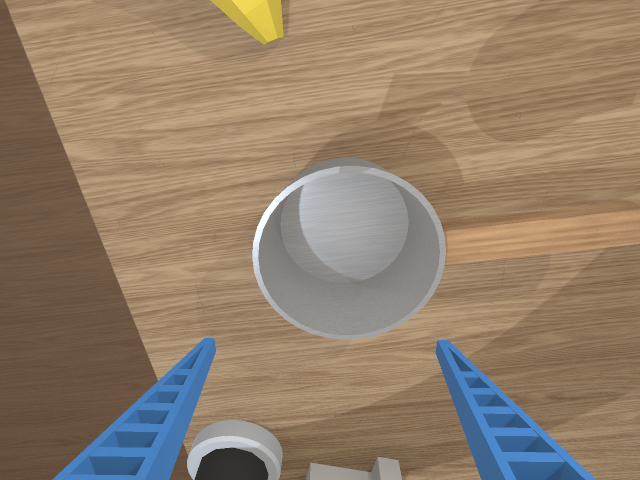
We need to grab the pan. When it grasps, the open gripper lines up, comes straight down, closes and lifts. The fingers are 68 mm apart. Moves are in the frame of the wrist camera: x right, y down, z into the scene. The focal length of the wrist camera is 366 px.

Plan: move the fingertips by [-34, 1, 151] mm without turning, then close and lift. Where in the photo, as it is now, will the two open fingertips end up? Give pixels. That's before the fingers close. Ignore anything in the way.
[227, 286] and [321, 286]

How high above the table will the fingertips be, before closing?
23 mm

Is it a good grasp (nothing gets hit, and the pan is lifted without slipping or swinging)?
No

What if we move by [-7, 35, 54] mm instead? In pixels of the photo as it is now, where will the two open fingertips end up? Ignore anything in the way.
[233, 387] and [383, 388]

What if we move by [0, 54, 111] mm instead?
[267, 381] and [378, 382]

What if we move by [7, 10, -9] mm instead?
[230, 389] and [472, 391]

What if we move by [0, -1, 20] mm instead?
[230, 326] and [419, 327]

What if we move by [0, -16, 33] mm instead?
[238, 280] and [410, 281]

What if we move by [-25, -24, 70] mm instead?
[205, 256] and [340, 256]

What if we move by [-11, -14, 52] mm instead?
[224, 280] and [375, 281]
